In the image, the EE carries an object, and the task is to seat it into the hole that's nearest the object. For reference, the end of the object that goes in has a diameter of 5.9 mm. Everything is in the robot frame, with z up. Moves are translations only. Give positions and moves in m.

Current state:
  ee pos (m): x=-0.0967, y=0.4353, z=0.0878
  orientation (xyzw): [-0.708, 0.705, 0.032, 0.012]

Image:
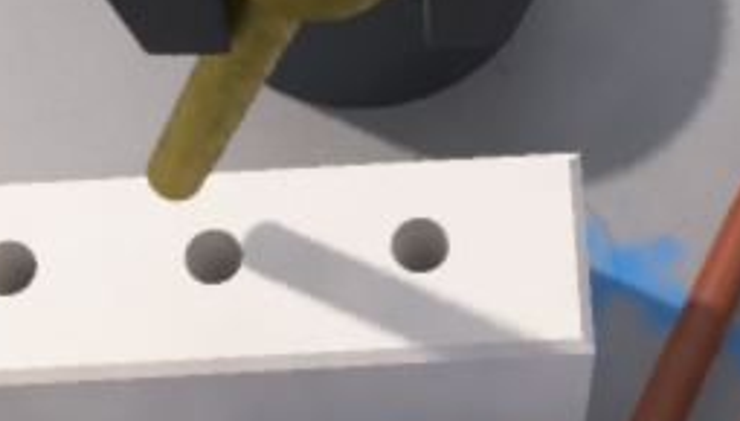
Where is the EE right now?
x=-0.0967, y=0.4353, z=0.0878
